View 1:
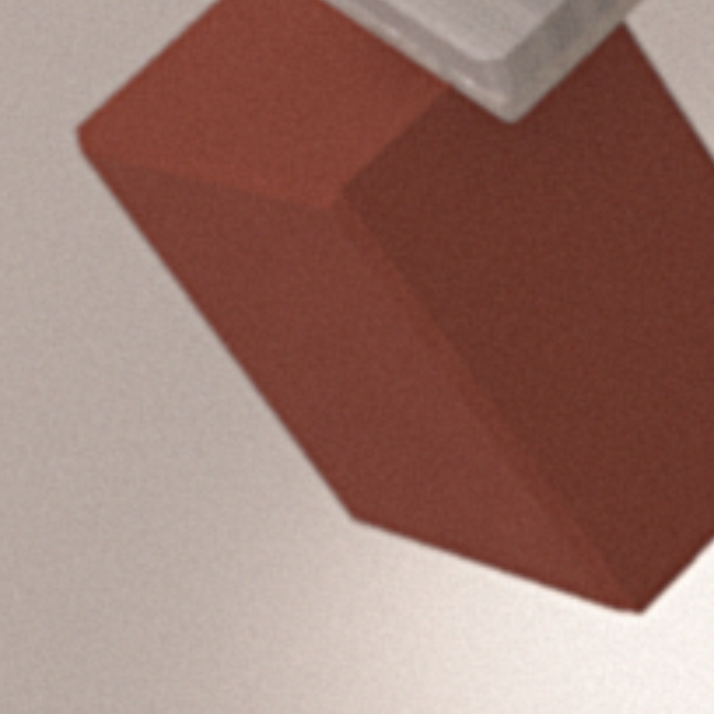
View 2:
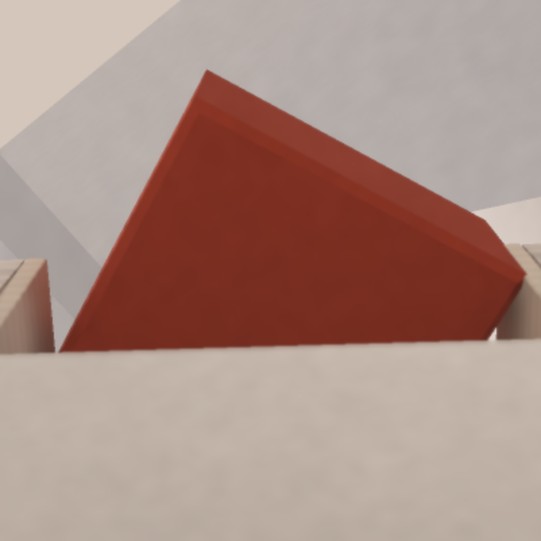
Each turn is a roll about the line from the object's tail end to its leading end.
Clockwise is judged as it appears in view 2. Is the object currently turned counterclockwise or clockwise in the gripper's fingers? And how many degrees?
clockwise, 30°
